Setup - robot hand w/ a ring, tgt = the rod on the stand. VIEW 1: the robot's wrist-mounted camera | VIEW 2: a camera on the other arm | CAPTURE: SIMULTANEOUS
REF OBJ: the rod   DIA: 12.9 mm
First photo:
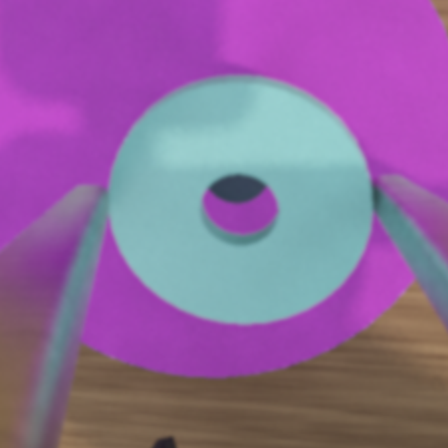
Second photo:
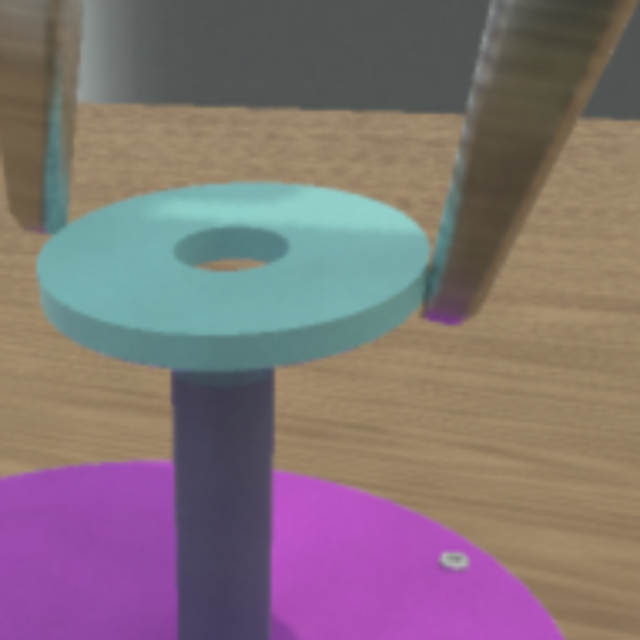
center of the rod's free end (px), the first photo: [236, 170]
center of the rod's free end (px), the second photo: [223, 367]
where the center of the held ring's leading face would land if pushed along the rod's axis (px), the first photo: [246, 181]
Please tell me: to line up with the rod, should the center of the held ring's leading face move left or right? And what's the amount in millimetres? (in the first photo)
2 mm left
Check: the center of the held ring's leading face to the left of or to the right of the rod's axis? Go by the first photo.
right
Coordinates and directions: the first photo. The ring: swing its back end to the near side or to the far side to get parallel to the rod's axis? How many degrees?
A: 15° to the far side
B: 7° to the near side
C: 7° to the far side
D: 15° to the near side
B
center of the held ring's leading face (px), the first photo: [241, 199]
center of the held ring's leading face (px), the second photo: [231, 281]
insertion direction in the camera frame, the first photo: [0.06, -0.32, 0.95]
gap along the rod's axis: 11 mm
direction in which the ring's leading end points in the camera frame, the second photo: [0.06, 0.83, 0.56]
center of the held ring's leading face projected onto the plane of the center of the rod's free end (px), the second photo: [232, 374]
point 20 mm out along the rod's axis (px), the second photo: [222, 203]
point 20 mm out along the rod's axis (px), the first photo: [225, 202]
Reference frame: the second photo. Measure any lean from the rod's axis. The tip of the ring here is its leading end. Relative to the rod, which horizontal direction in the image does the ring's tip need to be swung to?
Left
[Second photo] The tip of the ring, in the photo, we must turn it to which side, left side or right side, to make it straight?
left
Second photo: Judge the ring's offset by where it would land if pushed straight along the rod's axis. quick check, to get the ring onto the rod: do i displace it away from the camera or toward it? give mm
away from the camera, 3 mm
